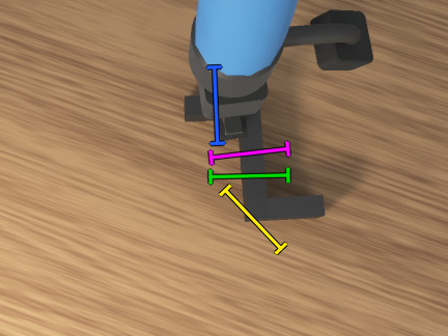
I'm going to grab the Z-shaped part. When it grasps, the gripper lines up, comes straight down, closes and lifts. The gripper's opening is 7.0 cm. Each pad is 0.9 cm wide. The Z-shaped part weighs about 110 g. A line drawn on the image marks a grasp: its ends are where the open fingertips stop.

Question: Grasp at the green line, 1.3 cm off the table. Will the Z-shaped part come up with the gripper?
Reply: Yes
